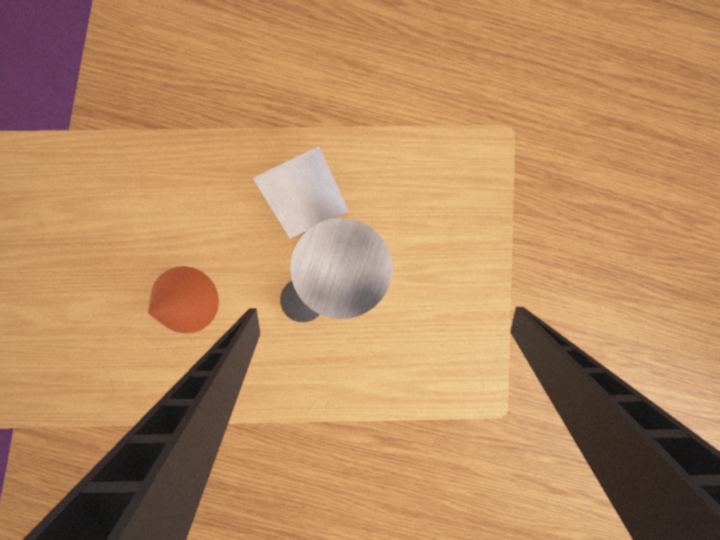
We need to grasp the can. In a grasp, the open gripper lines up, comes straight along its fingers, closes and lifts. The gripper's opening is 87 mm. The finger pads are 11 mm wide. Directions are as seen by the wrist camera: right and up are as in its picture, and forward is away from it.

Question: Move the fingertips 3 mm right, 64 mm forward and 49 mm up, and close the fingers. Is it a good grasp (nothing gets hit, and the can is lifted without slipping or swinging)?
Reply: No

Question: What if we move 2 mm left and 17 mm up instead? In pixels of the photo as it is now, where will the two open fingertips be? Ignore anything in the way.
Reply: [252, 270] and [506, 268]

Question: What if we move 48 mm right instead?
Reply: [400, 321] and [653, 319]

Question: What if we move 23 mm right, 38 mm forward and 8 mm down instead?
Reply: [333, 326] and [525, 325]

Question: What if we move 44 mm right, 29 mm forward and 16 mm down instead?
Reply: [382, 348] and [585, 346]
